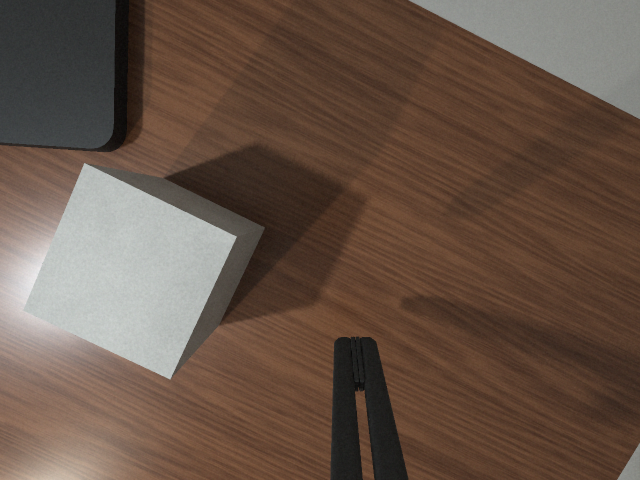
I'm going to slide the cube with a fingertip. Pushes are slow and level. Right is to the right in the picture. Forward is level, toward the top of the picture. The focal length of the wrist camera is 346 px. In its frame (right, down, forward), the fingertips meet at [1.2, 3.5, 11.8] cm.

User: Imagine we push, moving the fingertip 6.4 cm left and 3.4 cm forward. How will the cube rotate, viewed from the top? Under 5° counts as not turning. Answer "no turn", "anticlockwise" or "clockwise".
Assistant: anticlockwise
